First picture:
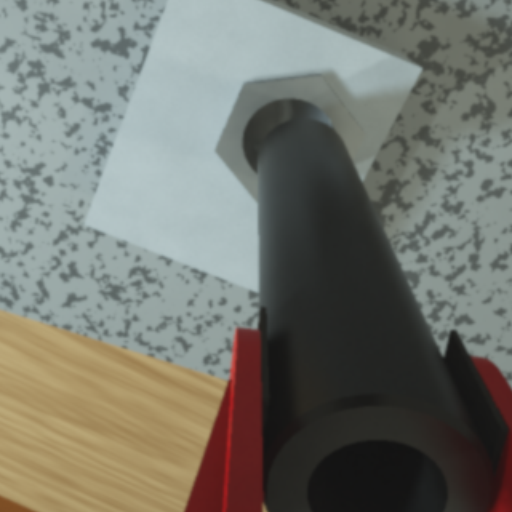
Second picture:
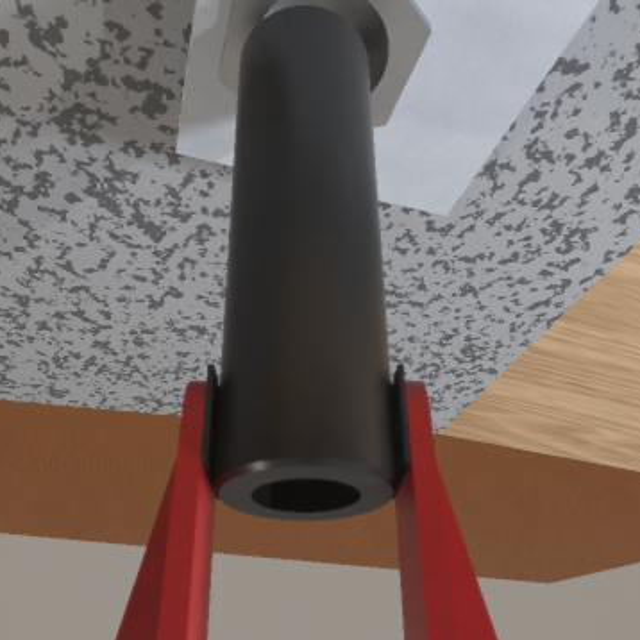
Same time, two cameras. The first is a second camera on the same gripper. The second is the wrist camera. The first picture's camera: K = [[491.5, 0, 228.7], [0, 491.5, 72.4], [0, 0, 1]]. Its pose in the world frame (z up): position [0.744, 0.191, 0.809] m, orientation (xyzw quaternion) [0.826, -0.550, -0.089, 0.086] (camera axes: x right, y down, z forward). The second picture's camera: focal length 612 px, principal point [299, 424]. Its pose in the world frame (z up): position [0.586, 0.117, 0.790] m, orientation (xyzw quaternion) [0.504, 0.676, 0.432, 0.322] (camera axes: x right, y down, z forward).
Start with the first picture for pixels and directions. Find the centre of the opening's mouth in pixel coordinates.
[289, 143]

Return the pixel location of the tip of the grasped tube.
[302, 160]

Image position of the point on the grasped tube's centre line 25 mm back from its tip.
[310, 194]

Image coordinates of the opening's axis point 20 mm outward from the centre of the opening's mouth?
[293, 165]

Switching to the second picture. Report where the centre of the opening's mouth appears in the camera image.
[321, 57]

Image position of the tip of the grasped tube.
[304, 72]

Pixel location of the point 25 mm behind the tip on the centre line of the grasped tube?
[304, 143]

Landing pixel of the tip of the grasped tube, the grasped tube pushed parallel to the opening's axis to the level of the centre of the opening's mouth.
[303, 47]

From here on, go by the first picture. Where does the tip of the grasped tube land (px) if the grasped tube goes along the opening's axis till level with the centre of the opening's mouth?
[300, 150]

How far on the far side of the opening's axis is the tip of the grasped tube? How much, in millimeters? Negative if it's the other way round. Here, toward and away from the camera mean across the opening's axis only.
3.7

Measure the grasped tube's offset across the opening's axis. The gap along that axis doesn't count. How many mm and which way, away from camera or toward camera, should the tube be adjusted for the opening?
3.7 mm toward the camera.

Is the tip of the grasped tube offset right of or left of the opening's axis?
right

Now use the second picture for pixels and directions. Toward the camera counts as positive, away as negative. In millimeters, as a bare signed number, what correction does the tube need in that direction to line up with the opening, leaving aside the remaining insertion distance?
-2.6
